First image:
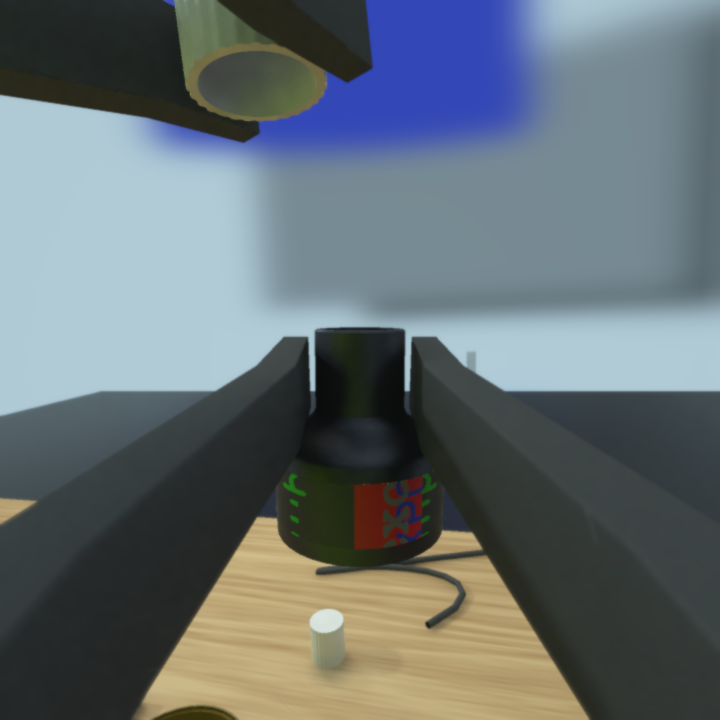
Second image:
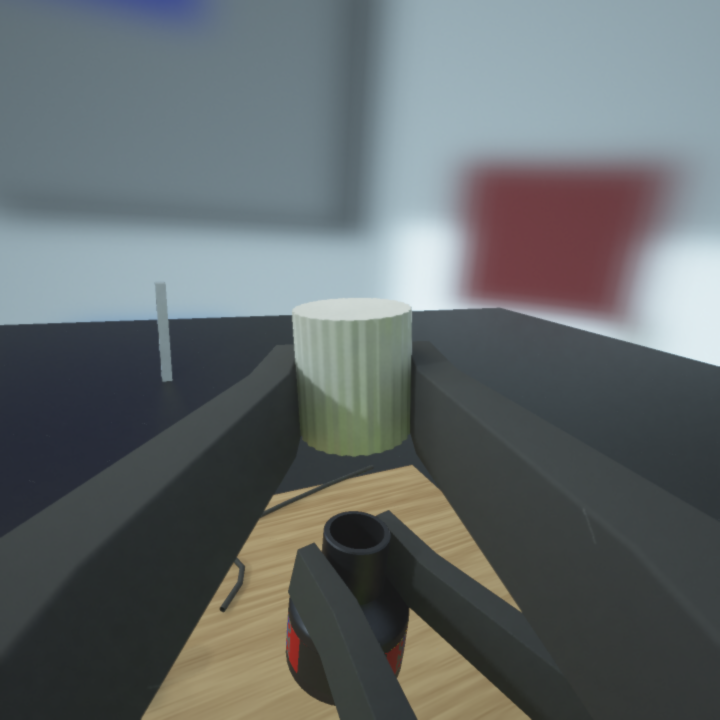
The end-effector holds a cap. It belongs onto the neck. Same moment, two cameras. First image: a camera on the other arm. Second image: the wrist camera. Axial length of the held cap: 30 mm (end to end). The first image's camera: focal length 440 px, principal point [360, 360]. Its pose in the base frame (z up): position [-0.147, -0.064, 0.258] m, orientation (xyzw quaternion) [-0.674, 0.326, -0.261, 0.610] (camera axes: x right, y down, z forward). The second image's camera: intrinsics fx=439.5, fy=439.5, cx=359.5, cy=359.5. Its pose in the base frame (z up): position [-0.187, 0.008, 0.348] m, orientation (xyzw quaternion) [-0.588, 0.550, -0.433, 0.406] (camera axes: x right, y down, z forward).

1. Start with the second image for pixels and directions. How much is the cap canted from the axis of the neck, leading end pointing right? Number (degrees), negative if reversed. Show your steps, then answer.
Leading end at [355, 428]
20 mm back along its center line: [353, 349]
If it were straight, that would be at [363, 348]
The difference has a component of 9.9 px left
At about 4.35 px/mm, that's 9.9 / 4.35 = 2.3 mm
Its rear end leans asin(2.3 / 20) = 7° that way, so its leading end points right
Final answer: 7
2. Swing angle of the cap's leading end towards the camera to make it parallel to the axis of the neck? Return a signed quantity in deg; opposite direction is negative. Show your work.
If it were straight, the cap would be seen about 66° from end-on
It's seen about 64° from end-on
Its rear end leans 66 - 64 = 2° towards the camera, so its leading end points away from the camera
Final answer: 2
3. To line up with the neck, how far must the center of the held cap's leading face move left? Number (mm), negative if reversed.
-3.4
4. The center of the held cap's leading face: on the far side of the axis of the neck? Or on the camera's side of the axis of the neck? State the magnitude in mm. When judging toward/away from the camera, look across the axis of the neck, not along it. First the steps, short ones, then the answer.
The second image: leading end at [355, 428], neck at [357, 530]
The first image: leading end at [258, 88], neck at [359, 328]
Let g be the gap along the axis, d the offset away from the second image's camera, and s the offset to the right in the second image
s ≈ -3.4 mm
In the second image it looks 22.9 mm out along the axis: 0.8 g + 0.59 d + 0.01 s = 22.9
In the first image it looks 46.1 mm out along the axis: 1.0 g + 0.03 d - 0.03 s = 46.1
Solving: g = 46.7 mm, d = -24.5 mm
Final answer: 24.5 mm to the camera's side
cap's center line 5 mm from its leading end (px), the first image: [255, 61]
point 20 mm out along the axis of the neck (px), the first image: [359, 243]
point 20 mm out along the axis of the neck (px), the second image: [363, 475]
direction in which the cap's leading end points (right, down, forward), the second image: [0.02, 0.95, 0.30]
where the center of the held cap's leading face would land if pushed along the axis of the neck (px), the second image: [339, 587]
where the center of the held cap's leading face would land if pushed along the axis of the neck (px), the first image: [264, 332]
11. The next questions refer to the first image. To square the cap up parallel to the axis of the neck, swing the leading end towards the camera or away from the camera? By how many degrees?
3 degrees away
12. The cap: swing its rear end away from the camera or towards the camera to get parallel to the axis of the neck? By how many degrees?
3 degrees towards
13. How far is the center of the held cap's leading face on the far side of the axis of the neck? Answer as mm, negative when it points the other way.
-14.2
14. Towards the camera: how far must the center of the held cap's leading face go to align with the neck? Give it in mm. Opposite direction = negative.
-14.2
